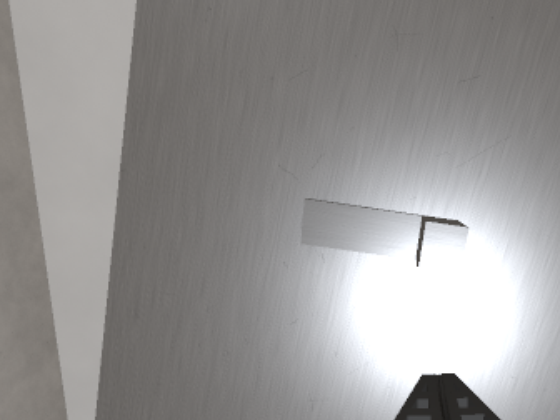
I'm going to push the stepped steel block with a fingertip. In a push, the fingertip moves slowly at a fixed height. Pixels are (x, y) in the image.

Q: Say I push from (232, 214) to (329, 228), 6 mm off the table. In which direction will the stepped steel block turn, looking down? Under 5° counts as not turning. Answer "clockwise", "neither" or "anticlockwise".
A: neither

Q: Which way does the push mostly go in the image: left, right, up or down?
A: right
